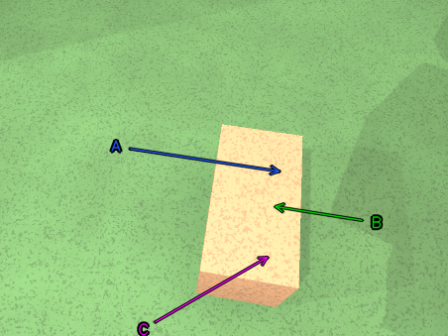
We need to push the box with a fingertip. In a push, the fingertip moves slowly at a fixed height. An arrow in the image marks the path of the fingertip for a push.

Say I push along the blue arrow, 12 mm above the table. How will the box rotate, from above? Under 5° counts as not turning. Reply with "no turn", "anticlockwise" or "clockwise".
clockwise
